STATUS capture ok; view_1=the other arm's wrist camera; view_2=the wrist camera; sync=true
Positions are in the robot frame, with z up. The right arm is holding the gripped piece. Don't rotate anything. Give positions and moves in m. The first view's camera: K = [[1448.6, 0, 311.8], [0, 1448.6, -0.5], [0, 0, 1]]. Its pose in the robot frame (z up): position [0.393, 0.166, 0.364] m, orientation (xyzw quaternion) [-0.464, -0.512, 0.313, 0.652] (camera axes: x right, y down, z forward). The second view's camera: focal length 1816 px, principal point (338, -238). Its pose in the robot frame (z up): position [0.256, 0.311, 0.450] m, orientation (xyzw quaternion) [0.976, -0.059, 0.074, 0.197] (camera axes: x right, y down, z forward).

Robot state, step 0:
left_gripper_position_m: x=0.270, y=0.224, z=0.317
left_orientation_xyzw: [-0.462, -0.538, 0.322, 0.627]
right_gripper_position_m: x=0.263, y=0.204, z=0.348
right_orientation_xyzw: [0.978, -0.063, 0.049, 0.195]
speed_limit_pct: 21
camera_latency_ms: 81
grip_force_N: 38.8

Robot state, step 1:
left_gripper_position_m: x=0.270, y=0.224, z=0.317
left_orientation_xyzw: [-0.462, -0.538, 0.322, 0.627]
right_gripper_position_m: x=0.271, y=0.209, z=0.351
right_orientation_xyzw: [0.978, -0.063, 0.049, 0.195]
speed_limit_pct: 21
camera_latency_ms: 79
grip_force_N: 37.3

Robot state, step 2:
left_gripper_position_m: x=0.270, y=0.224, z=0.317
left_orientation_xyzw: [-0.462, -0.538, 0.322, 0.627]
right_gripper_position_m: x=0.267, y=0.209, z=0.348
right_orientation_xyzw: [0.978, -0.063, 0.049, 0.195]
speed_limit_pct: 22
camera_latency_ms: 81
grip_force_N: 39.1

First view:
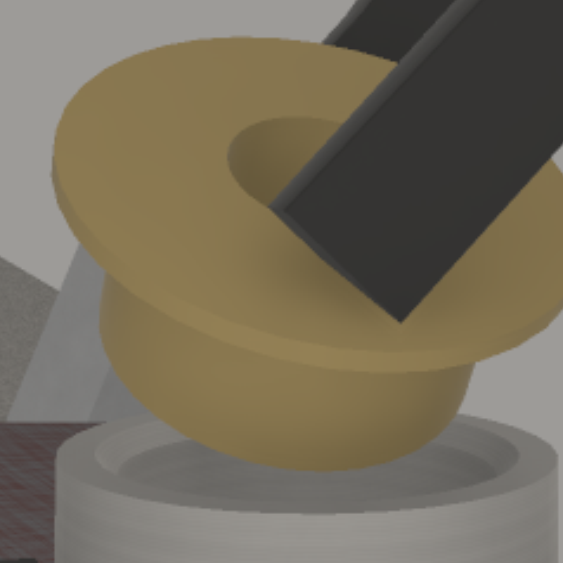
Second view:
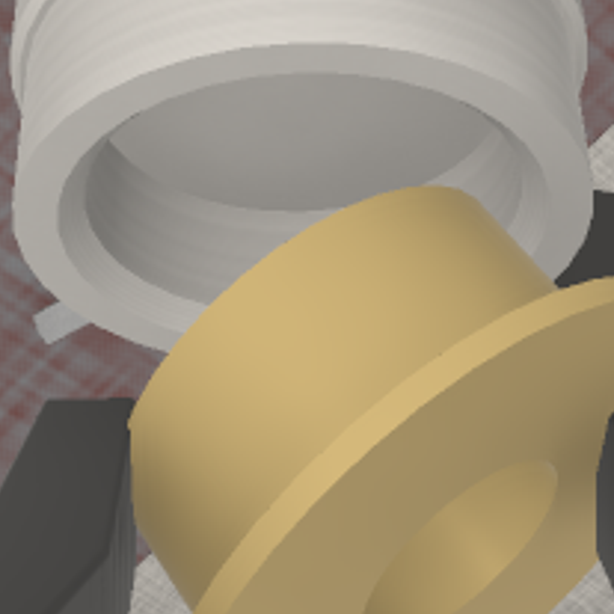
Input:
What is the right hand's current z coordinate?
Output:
0.348 m
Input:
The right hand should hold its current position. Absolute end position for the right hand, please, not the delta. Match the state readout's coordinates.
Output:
x=0.267, y=0.209, z=0.348
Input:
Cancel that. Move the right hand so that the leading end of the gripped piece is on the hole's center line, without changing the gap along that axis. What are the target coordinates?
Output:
x=0.267, y=0.211, z=0.349
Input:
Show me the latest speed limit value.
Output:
22%
